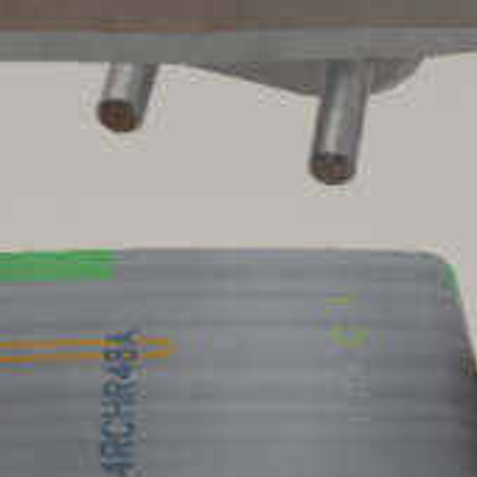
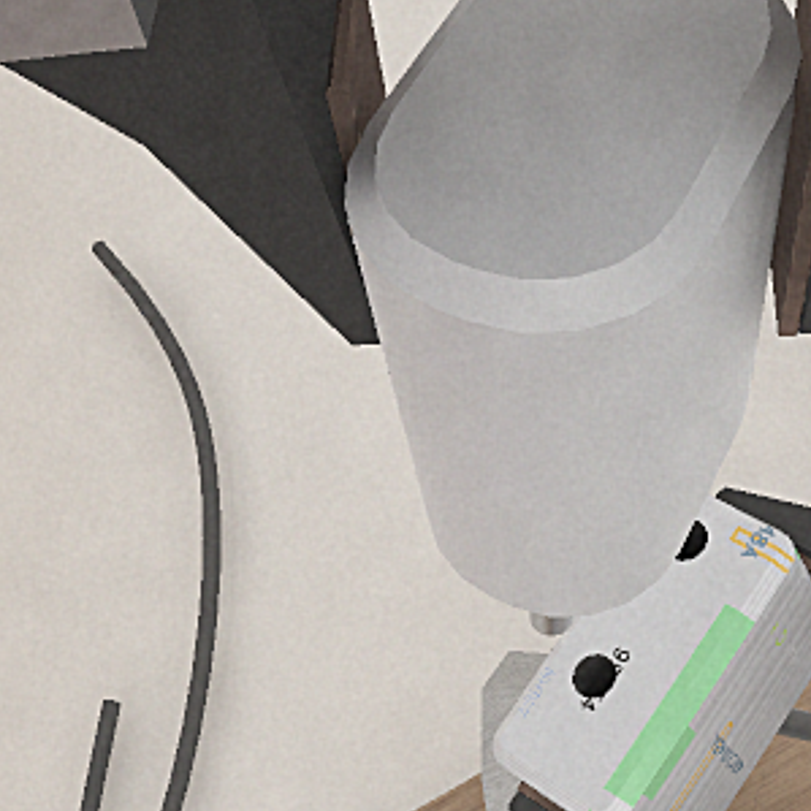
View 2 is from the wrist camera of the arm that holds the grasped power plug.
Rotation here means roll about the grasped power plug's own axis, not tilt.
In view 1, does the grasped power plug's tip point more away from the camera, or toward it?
Toward

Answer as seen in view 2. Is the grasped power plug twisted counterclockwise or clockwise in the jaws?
Clockwise

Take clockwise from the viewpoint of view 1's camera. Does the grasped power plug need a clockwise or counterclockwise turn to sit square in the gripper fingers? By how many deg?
Clockwise, 26°

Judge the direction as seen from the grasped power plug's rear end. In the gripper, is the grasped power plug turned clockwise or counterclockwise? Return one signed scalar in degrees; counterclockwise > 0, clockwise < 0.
-26
